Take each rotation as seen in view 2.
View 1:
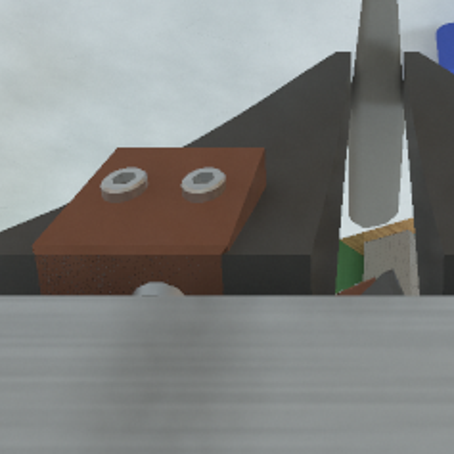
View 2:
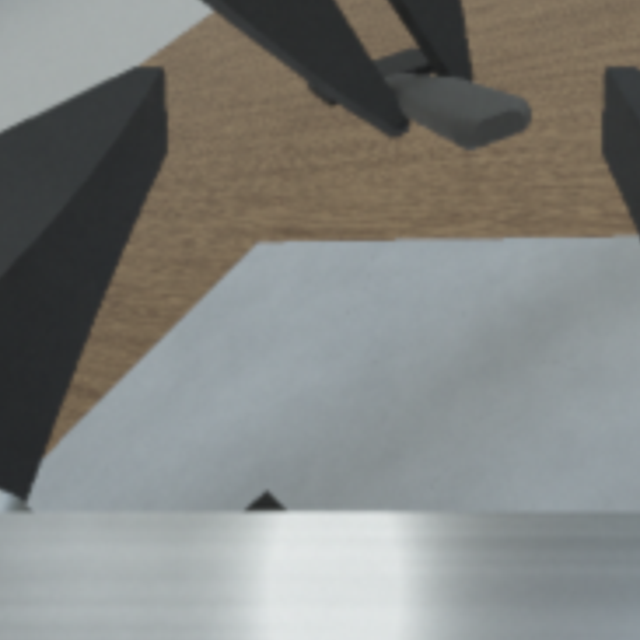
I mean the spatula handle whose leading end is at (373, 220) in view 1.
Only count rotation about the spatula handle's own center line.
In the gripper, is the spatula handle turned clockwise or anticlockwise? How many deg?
12.7 degrees clockwise
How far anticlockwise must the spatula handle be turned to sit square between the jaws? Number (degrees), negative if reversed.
+12.7
